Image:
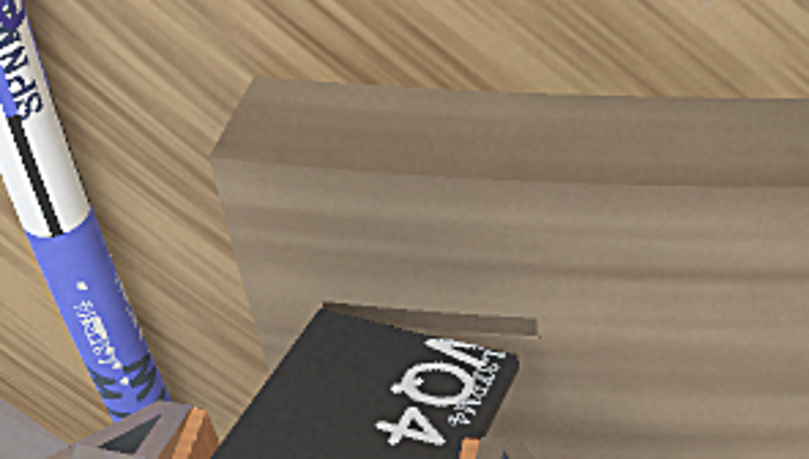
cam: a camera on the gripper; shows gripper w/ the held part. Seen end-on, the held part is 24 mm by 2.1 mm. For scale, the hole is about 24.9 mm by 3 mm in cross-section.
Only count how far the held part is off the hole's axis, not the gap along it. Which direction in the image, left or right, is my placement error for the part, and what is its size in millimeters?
Left, 0.7 mm
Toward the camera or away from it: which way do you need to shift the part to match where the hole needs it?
Away
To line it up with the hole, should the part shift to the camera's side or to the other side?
the other side
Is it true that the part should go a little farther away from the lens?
Yes
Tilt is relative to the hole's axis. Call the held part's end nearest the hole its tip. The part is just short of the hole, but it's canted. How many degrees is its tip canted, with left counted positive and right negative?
-13°
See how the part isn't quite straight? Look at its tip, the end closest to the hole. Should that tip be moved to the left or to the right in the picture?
Left
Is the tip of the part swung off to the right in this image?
Yes.
